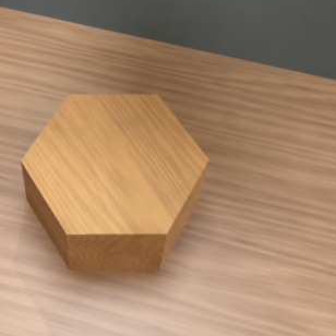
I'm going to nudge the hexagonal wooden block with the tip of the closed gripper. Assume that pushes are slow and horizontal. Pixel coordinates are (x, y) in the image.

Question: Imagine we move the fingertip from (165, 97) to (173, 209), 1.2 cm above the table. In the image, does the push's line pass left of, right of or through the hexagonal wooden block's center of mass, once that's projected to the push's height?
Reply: Right of it

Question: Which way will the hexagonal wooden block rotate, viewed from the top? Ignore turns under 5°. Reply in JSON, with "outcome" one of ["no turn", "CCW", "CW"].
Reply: {"outcome": "CW"}
